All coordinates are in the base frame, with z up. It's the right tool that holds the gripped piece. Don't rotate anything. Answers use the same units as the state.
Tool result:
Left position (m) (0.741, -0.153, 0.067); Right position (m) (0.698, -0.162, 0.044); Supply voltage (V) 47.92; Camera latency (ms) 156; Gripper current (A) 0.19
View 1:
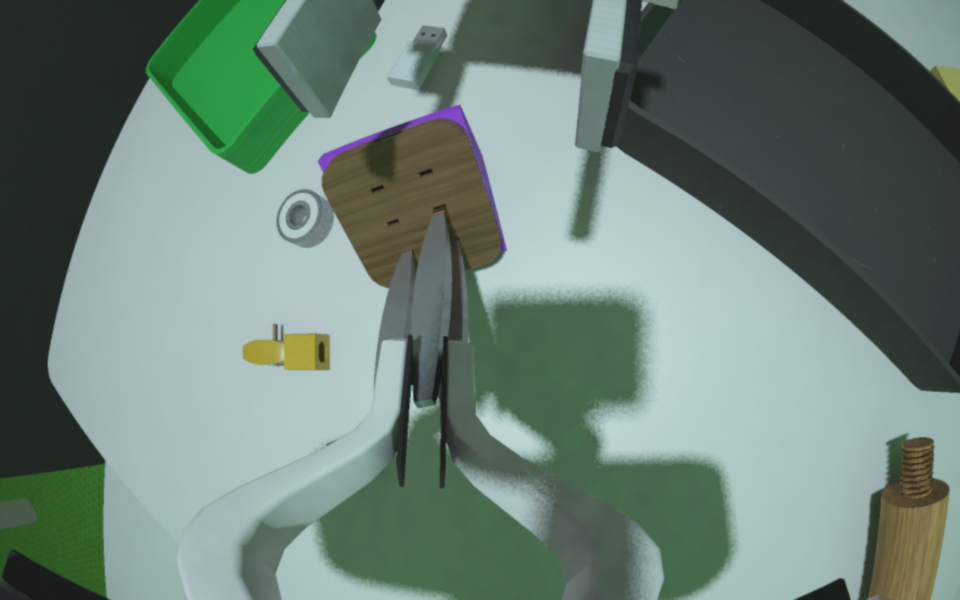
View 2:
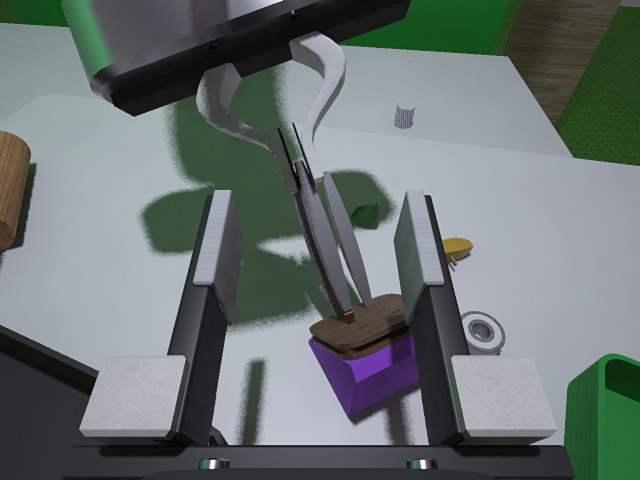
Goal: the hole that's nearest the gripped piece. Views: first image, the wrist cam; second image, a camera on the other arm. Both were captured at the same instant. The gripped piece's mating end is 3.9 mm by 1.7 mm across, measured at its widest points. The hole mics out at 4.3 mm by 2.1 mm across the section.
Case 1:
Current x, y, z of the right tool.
(0.698, -0.162, 0.044)

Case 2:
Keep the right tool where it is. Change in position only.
(0.000, 0.000, 0.000)
